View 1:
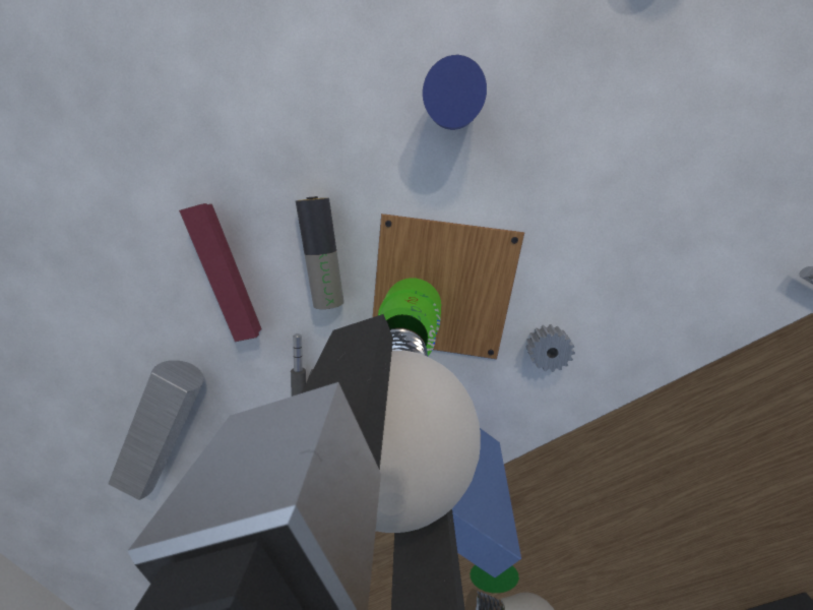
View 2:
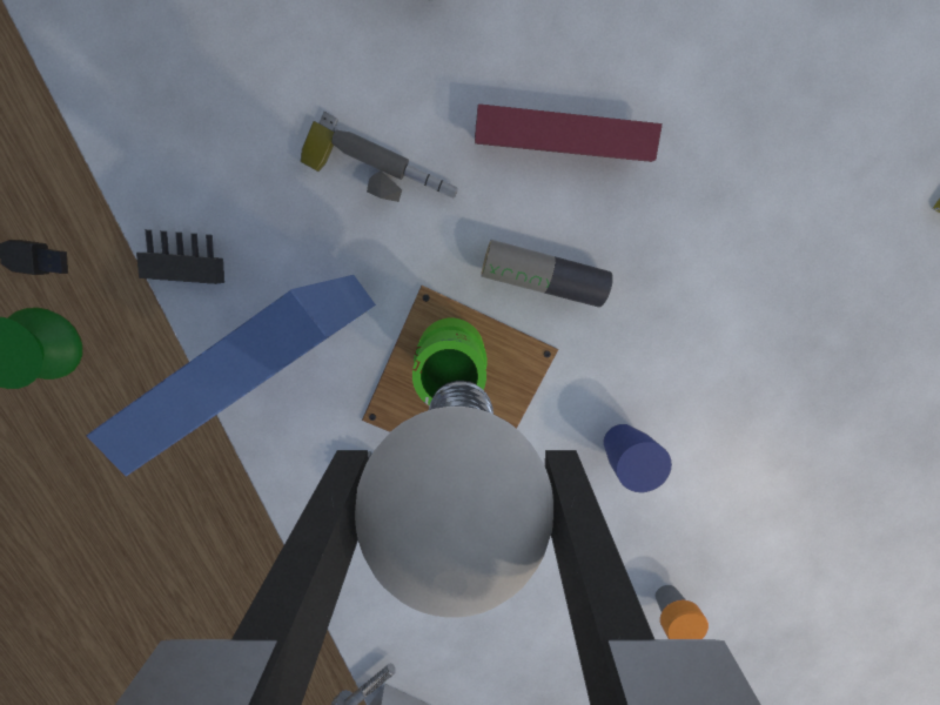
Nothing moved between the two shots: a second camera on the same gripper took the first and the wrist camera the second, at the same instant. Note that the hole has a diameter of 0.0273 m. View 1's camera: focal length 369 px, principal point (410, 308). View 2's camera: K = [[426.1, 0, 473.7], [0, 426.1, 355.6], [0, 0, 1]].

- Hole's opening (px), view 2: (449, 376)
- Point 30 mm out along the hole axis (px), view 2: (447, 398)
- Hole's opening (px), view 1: (403, 337)
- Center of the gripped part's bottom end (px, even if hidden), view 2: (461, 409)

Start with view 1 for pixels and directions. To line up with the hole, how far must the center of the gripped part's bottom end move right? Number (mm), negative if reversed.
0
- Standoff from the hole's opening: 32 mm
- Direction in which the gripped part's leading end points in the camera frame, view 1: [0.00, -0.33, 0.94]
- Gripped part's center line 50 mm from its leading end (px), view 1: (396, 419)

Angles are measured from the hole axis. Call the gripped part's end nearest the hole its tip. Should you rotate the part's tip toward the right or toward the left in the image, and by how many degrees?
Toward the right, 6°

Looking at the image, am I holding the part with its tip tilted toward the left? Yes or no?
Yes
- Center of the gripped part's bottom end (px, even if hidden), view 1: (399, 352)
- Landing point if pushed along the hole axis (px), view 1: (407, 326)

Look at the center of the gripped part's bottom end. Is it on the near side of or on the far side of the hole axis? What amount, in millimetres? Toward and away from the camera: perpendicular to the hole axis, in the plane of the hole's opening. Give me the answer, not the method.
Near side, 7 mm

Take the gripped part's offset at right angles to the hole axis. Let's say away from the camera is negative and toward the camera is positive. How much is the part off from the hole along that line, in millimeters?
+7 mm
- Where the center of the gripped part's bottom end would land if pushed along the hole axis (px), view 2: (460, 384)
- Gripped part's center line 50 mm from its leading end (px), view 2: (456, 486)

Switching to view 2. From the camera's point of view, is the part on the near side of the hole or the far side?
The far side.
